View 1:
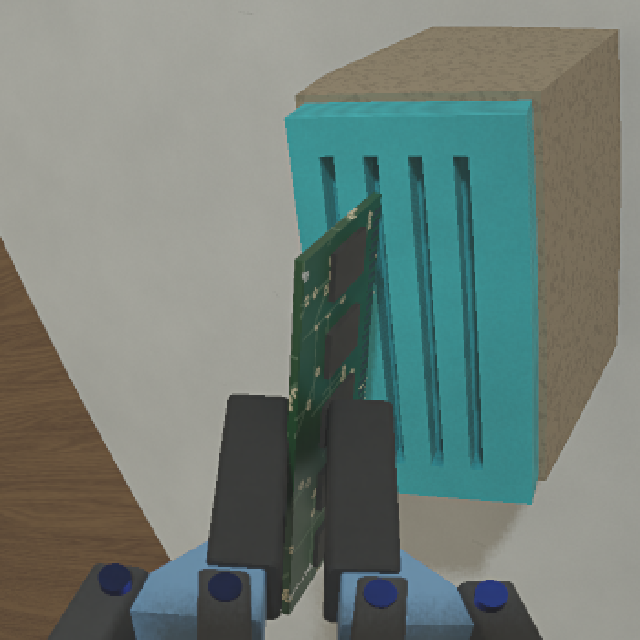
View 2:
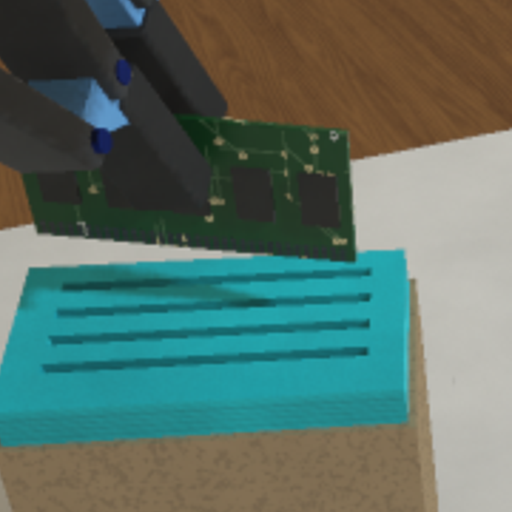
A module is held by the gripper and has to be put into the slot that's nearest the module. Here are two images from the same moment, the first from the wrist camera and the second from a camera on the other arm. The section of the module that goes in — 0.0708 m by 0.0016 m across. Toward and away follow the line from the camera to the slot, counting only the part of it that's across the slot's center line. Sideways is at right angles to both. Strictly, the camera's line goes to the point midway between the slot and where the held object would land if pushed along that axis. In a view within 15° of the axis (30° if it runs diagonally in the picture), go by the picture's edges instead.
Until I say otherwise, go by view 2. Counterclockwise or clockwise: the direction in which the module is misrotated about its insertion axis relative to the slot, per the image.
clockwise
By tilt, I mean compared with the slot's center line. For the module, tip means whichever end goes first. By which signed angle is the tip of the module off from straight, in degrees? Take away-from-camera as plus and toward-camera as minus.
-3°
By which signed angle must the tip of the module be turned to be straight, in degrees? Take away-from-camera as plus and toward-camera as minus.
+3°
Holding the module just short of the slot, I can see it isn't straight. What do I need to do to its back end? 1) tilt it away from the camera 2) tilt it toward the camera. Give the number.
2
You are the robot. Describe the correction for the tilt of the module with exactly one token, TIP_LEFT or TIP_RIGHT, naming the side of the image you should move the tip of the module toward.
TIP_RIGHT
